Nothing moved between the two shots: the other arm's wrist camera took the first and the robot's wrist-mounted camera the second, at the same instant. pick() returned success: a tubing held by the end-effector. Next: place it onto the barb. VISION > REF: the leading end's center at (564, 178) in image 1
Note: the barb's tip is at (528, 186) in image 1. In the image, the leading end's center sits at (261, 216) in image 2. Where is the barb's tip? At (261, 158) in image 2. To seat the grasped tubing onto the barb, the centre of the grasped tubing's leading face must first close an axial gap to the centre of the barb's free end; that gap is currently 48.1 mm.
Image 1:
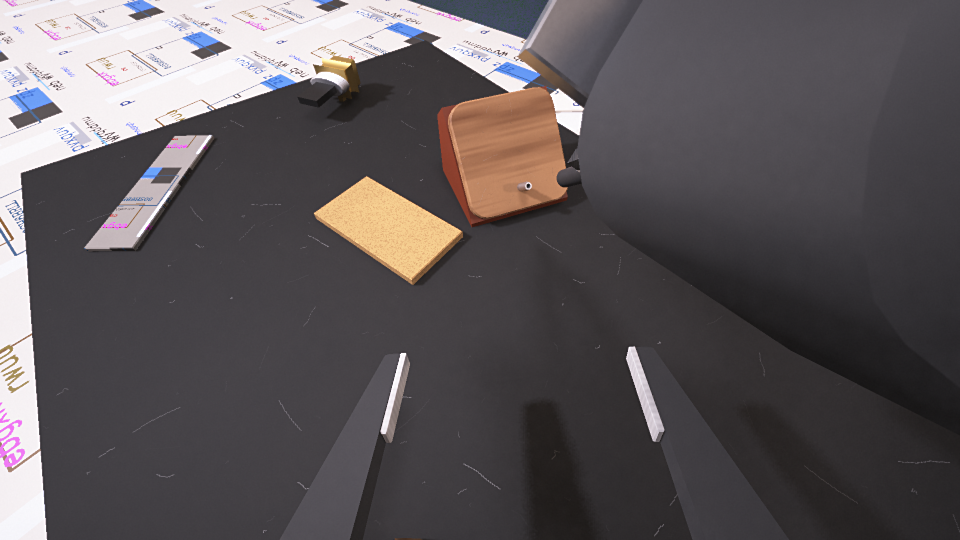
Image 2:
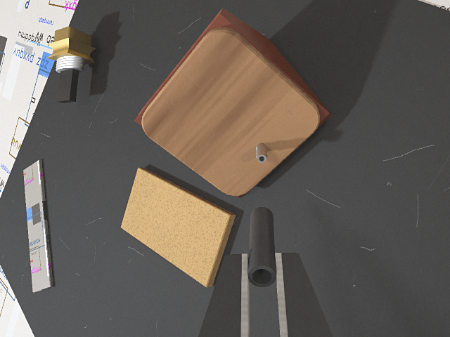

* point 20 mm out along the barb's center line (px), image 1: (541, 184)
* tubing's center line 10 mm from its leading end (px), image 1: (574, 175)
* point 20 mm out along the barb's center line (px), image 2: (262, 179)
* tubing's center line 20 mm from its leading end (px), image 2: (261, 247)
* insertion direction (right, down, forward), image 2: [0.06, -0.51, 0.86]
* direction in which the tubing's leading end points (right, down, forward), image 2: [0.08, -0.45, 0.89]
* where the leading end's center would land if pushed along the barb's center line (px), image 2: (259, 158)
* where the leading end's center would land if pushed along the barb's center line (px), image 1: (527, 184)
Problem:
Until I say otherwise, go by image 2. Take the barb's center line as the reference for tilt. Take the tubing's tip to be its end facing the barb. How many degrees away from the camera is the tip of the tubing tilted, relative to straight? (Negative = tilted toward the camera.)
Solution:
4°
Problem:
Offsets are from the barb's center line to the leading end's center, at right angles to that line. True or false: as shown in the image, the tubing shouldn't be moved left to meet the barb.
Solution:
True
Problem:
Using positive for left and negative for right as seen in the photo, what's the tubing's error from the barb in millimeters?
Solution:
+1 mm
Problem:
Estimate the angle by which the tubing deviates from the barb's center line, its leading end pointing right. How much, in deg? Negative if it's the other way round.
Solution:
1
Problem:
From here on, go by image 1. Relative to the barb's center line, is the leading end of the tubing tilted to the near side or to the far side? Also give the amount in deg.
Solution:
2° to the near side
